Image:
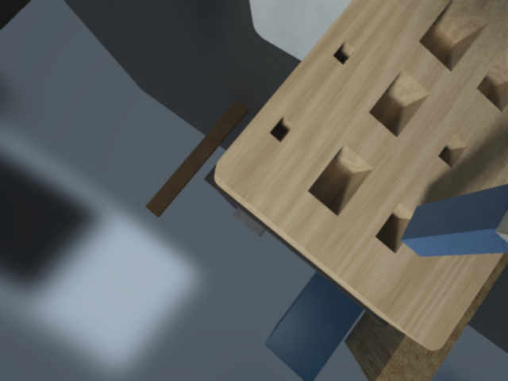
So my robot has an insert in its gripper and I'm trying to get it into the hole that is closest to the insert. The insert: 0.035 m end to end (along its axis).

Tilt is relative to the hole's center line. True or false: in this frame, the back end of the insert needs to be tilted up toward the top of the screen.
False

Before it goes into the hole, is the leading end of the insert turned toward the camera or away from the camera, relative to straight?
toward

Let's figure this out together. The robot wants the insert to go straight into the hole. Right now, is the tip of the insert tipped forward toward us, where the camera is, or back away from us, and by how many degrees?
Forward toward us, 6 degrees.
